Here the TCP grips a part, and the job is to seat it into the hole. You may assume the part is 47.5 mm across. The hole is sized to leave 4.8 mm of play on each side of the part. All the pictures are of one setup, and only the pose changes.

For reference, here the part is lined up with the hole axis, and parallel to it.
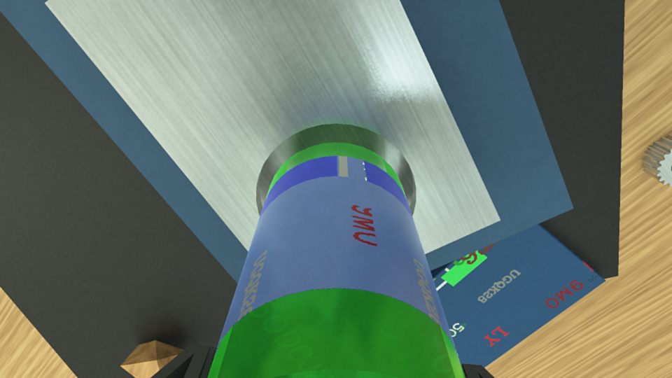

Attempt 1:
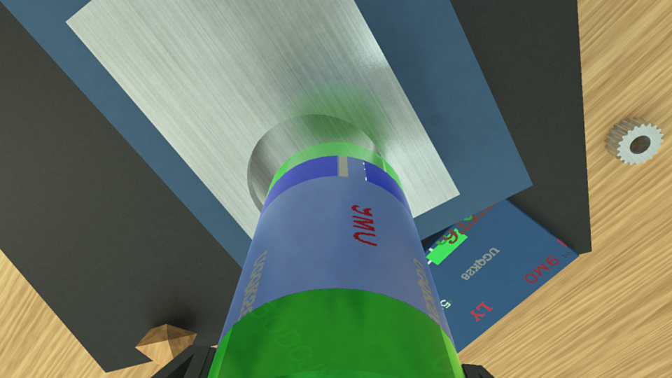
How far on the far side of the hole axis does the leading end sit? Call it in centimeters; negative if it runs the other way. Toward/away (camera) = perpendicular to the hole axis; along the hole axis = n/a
-0.45

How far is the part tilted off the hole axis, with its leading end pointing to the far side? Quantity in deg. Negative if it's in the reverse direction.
-0.1

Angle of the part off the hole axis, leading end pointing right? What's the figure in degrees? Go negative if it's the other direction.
0.0
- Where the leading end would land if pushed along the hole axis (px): [336, 172]

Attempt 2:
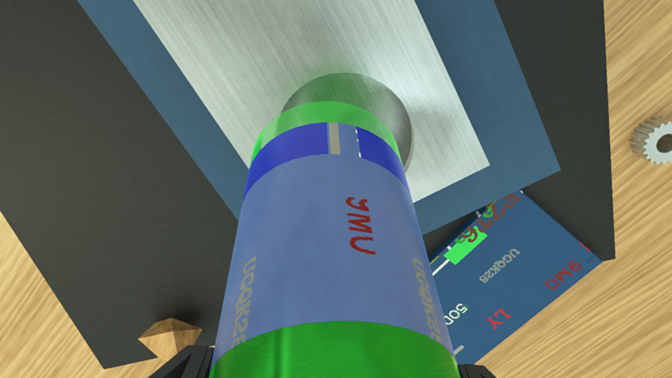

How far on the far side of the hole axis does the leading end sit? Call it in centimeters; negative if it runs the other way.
-0.28

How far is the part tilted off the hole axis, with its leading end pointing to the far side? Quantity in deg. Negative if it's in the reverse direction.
-18.5

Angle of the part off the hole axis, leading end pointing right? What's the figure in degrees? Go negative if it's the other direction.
-5.9
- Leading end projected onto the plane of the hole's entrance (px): [330, 136]

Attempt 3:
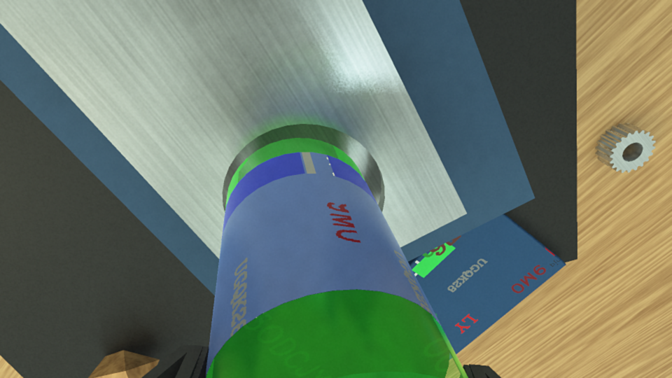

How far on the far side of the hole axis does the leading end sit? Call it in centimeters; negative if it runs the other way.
-0.17

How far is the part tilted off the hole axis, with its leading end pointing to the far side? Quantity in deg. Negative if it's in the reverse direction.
-0.8

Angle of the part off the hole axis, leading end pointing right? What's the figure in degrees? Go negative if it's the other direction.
-5.2
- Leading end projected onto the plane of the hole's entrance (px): [297, 197]

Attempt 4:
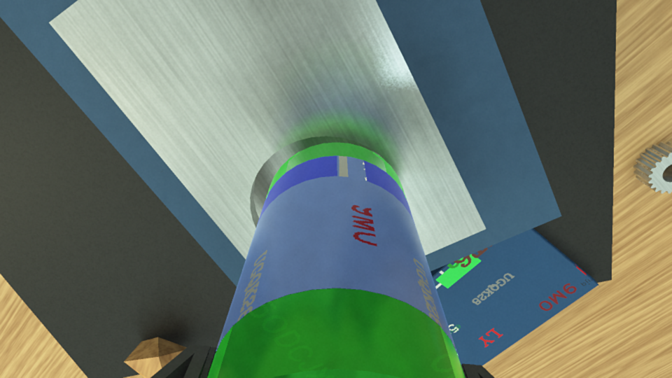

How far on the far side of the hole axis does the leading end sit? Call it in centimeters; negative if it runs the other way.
-0.58

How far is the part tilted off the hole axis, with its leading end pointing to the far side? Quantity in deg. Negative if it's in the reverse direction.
0.6

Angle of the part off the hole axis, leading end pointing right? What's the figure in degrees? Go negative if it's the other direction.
-0.9
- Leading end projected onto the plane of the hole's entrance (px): [336, 195]

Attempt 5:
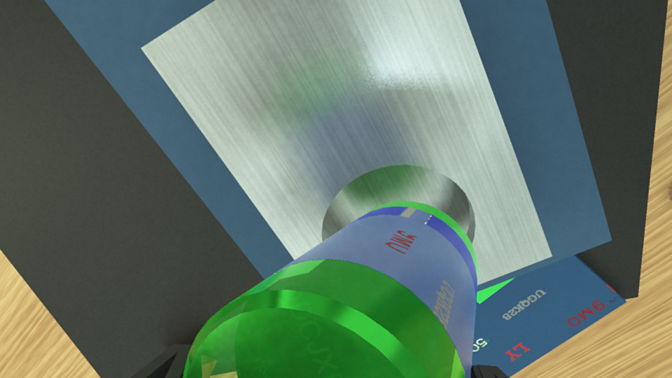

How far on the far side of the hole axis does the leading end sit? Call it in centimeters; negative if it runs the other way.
0.67

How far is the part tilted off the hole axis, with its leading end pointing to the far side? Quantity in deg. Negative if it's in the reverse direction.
24.0

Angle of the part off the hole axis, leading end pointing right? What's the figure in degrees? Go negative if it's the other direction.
14.7
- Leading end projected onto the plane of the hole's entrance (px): [403, 248]

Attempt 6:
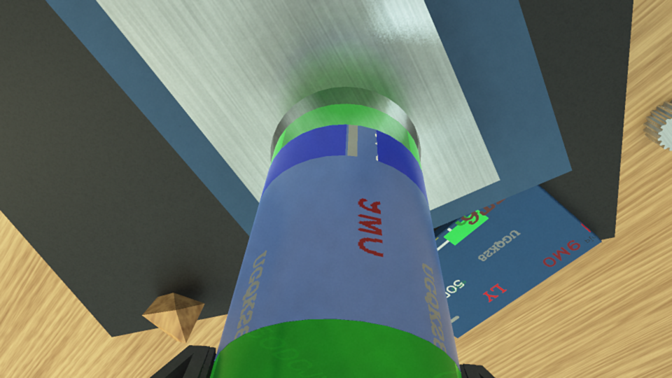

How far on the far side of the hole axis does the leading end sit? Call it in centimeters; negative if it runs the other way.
-0.81

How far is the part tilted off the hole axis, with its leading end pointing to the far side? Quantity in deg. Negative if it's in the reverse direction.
-8.3

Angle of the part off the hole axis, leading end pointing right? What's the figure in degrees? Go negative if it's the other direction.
1.8
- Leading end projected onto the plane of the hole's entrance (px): [345, 141]

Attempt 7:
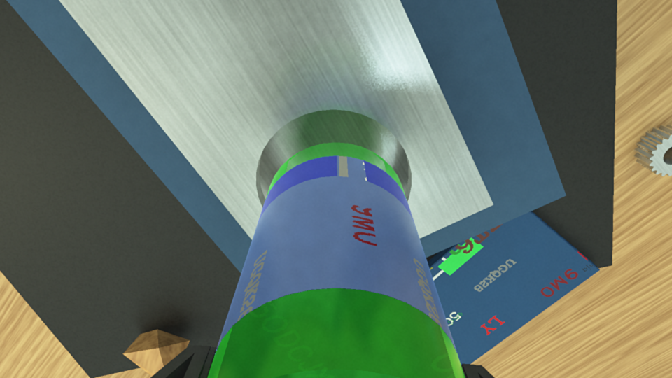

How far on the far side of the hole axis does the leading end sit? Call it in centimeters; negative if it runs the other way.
0.29

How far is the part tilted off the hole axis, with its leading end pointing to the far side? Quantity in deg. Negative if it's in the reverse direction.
0.3

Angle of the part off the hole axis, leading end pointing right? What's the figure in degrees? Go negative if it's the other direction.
0.0
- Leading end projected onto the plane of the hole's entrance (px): [336, 192]
